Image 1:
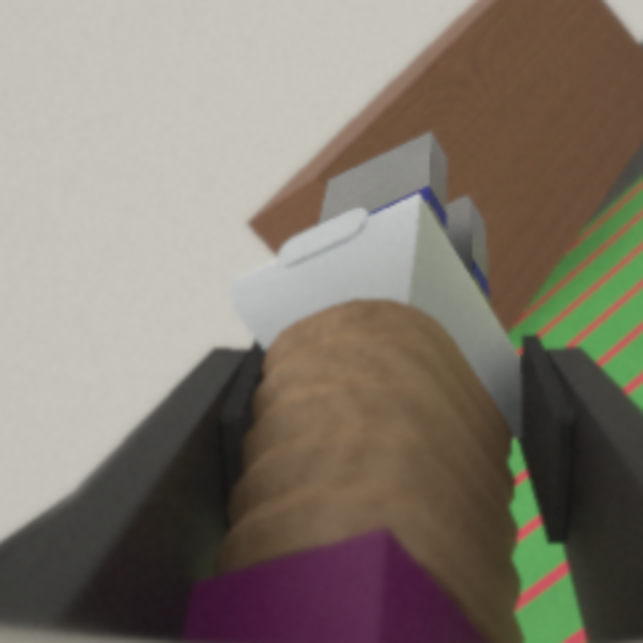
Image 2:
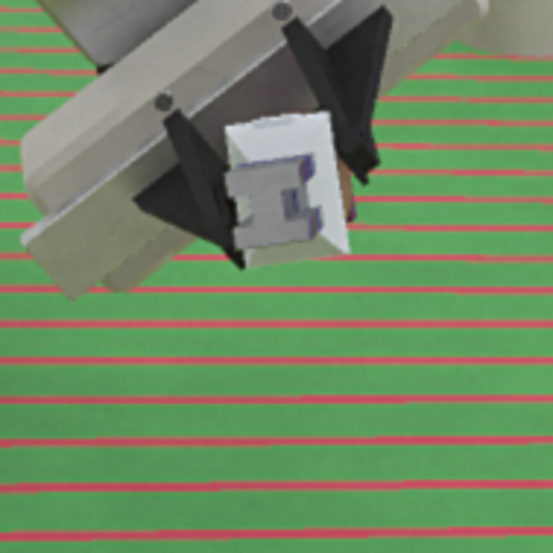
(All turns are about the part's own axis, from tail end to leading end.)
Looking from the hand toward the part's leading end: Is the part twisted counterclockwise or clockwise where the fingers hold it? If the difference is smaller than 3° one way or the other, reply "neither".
Counterclockwise
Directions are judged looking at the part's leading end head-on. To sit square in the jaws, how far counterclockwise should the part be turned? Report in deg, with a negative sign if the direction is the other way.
29
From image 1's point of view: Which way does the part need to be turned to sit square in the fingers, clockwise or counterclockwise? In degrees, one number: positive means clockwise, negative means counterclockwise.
29
